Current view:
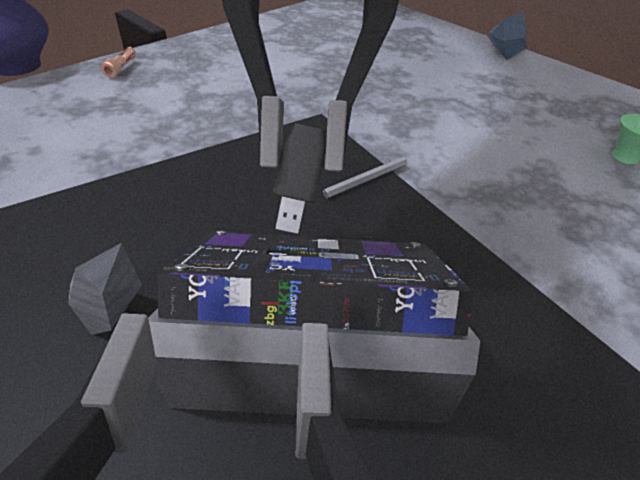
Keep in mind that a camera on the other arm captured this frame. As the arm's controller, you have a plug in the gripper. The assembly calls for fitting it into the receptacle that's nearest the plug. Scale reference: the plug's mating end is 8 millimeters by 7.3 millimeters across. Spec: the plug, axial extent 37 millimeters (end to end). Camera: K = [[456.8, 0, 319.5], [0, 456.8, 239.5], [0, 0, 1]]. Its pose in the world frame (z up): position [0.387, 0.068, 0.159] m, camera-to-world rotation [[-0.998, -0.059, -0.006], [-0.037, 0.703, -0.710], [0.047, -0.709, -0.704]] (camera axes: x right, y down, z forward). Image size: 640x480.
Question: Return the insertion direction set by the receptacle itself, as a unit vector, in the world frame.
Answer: [0.00, 0.54, -0.84]
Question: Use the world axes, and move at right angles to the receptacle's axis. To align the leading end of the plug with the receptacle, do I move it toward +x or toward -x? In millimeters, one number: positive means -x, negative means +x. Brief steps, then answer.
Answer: Move to the right ≈ -3.1 mm, along [-1.00, -0.06, -0.04]
Move further from the camera ≈ 4.3 mm, along [0.08, -0.84, -0.54]
x: -3.1 × -1.0 + 4.3 × 0.08 = 3.4 mm
Answer: -3.4
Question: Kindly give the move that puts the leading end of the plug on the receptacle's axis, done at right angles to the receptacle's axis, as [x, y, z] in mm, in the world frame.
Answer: [3.4, -3.4, -2.2]
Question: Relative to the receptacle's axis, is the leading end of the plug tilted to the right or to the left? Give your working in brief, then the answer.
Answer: Leading end at [287, 229]
30 mm back along its center line: [305, 146]
If it were straight, that would be at [291, 144]
The difference has a component of 13.8 px to the right
At about 2.9 px/mm, that's 13.8 / 2.9 = 4.8 mm
Its back end leans asin(4.8 / 30) = 9° that way, so its leading end points to the left
Answer: left
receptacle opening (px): [278, 252]
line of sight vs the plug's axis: 78°
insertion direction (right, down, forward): [-0.06, 0.98, 0.21]
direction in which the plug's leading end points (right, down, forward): [-0.22, 0.95, 0.22]
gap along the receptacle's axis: 9.6 mm
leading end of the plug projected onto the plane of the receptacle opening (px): [286, 255]
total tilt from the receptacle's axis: 9°
